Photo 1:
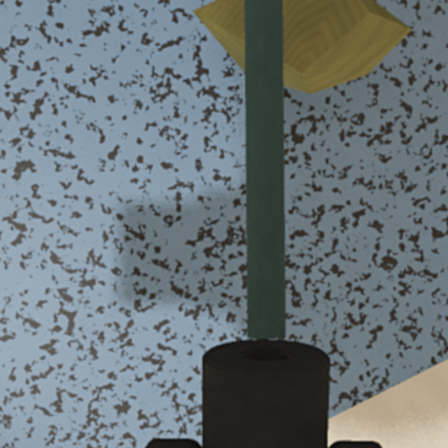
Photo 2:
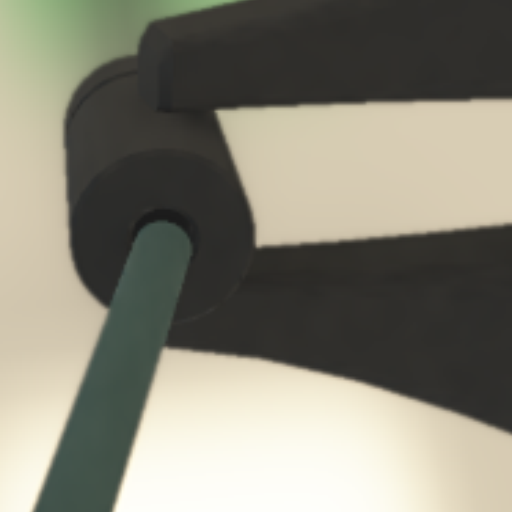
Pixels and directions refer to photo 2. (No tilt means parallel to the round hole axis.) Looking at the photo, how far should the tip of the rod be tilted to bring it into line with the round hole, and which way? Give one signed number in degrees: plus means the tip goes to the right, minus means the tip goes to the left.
-11°

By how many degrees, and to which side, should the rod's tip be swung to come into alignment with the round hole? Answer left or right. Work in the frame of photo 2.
11 degrees, left
